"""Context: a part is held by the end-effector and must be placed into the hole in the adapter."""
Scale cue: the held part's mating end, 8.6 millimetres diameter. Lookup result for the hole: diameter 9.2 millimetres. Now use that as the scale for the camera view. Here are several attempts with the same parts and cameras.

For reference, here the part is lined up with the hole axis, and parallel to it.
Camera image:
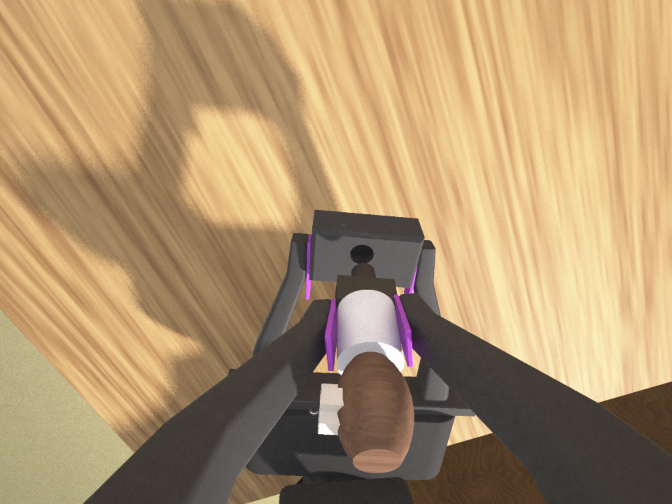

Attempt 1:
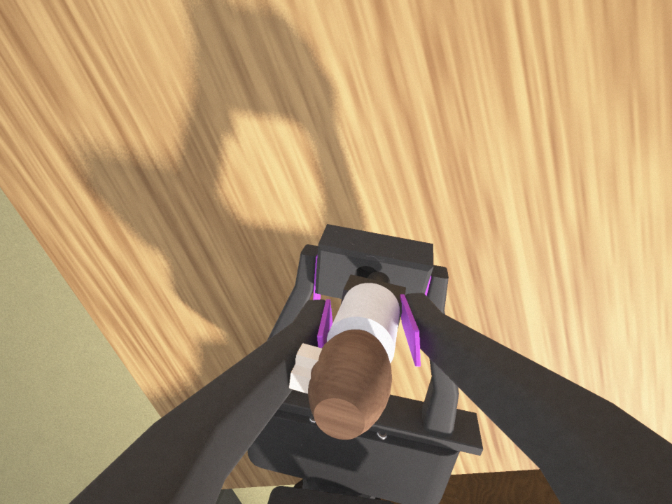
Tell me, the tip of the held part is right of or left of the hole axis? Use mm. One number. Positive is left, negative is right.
-4.7
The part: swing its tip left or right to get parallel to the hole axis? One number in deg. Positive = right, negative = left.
-3
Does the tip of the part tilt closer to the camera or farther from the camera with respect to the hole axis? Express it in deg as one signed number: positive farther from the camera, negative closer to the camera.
14
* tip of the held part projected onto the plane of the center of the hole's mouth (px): (379, 276)

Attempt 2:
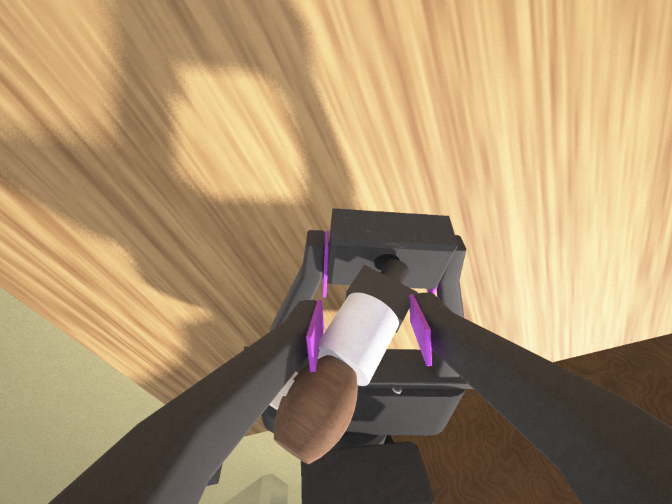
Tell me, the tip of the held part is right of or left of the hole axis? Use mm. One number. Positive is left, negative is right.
-3.6
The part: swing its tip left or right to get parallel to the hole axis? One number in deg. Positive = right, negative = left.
-30
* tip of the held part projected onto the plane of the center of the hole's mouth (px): (397, 262)

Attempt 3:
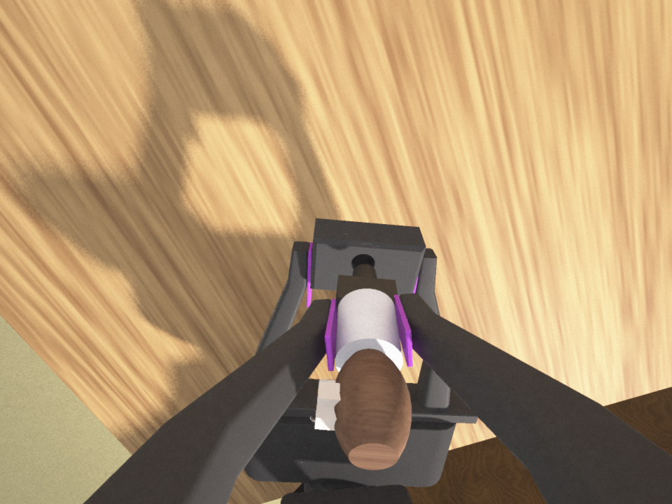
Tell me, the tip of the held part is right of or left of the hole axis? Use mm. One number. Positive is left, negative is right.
-0.2
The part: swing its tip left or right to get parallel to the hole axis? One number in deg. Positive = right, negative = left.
-1
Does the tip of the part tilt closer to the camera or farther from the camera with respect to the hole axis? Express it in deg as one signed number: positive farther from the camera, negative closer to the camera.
2
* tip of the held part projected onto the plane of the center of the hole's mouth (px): (363, 259)

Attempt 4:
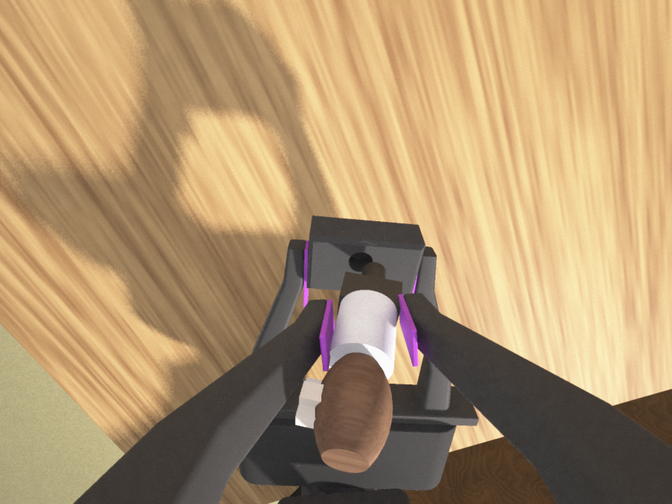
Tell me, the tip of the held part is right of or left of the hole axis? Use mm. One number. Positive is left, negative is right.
-4.6
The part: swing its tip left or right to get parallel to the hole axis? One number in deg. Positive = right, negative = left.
-10
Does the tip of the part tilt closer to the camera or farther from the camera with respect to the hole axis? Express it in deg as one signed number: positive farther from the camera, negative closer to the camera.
-1
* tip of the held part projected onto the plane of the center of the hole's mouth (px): (373, 260)

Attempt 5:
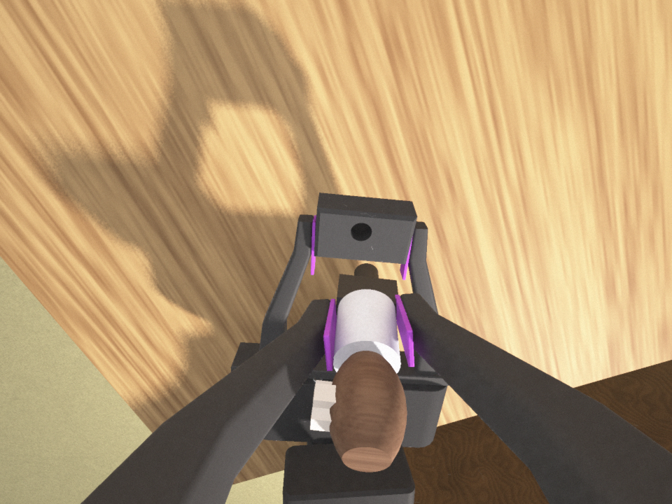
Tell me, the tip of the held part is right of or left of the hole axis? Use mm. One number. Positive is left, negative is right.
-1.0
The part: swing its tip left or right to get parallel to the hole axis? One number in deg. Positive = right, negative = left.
-2
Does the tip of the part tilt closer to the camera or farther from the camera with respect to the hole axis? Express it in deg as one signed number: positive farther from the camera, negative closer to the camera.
1
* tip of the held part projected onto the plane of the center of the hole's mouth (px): (363, 229)

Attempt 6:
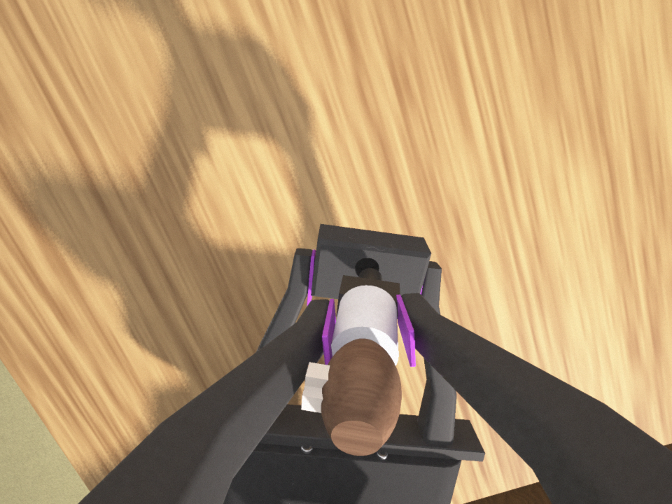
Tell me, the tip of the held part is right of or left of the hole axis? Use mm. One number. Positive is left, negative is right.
-0.9
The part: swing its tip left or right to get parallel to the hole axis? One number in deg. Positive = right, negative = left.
-6
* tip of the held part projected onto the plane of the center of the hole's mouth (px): (369, 271)

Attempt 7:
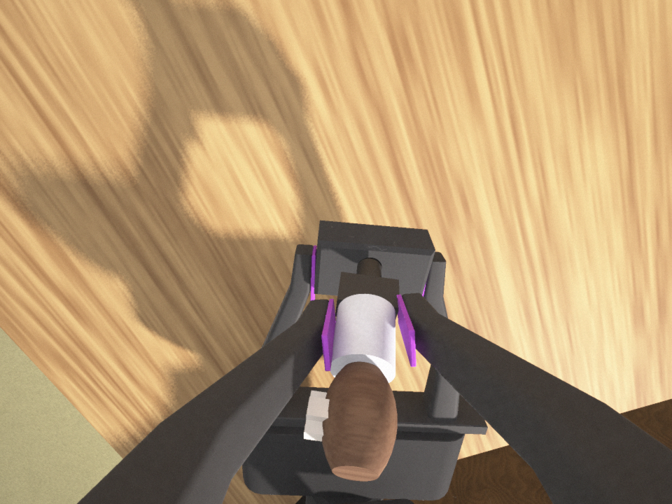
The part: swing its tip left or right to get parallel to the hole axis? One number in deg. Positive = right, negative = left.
-7
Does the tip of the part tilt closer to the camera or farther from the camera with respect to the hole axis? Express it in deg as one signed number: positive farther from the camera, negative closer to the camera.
-9
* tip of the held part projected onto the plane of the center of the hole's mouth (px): (368, 260)
